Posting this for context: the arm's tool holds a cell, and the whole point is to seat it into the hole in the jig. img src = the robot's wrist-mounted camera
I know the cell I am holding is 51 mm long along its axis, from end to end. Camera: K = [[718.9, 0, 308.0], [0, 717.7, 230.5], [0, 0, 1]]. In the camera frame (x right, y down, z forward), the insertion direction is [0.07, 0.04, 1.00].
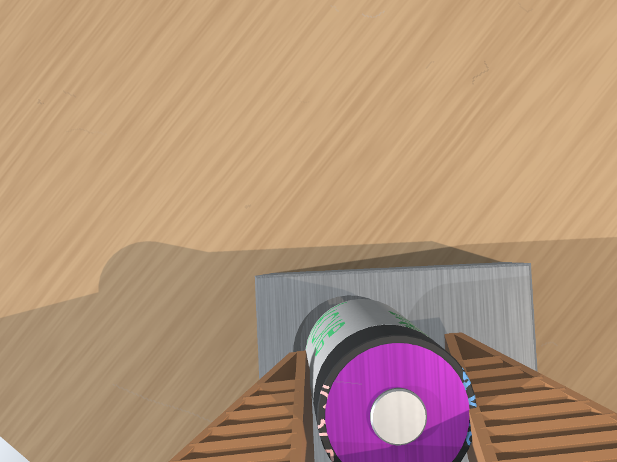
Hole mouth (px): (350, 353)
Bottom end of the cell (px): (361, 354)
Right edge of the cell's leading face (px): (417, 354)
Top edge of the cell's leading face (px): (361, 298)
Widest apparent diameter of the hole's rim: 117 px
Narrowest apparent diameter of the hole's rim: 115 px
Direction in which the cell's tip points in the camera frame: [-0.04, -0.02, 1.00]
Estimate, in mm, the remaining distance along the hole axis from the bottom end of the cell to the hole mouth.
Hard to tell from nearly end-on: roughly 0 to 18 mm. A look from the side would help.
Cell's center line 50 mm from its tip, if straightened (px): (361, 396)
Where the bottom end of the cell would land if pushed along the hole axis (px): (361, 348)
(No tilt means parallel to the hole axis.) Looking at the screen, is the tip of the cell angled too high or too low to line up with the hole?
Too high
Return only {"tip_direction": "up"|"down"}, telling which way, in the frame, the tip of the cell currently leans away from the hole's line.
{"tip_direction": "up"}
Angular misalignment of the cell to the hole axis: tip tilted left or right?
Left
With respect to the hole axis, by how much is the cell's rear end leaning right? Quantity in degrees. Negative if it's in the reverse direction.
6.7
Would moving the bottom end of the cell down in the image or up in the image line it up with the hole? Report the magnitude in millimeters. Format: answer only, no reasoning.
Down, 1.3 mm
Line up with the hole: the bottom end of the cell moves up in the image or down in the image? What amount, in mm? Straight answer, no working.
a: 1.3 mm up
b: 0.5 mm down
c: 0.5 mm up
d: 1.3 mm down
d
